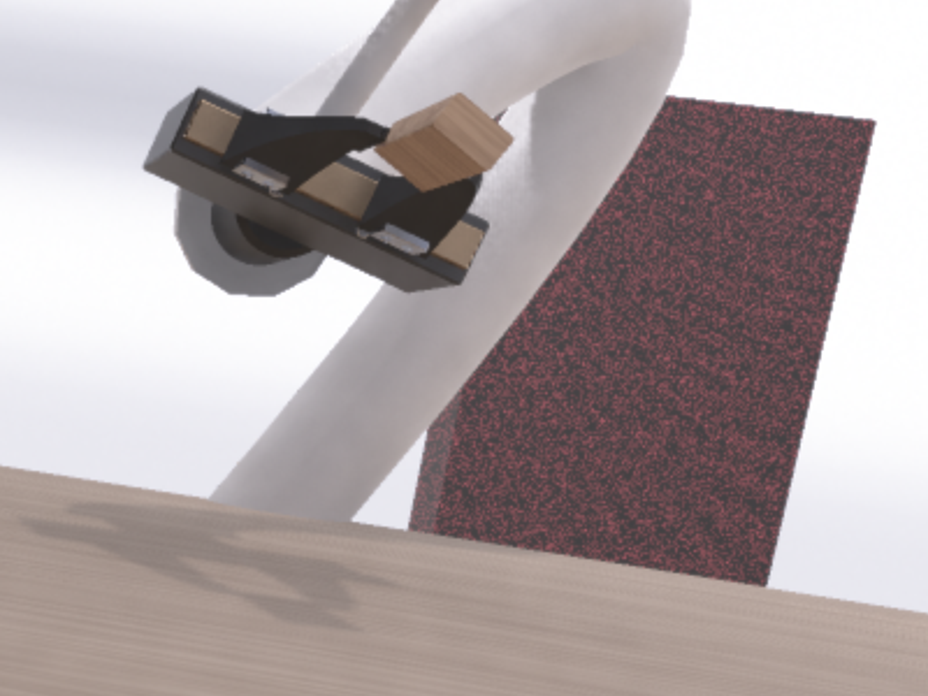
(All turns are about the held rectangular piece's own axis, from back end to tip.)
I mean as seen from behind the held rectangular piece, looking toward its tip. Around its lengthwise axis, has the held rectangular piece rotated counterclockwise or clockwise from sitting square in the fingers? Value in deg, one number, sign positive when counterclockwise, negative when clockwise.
13.8
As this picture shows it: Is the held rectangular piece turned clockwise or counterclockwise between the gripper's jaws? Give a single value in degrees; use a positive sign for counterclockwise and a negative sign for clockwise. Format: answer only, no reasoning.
-13.8
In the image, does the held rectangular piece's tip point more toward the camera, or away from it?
toward
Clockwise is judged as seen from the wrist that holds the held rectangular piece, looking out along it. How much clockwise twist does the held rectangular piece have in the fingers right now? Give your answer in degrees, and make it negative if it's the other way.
-13.8
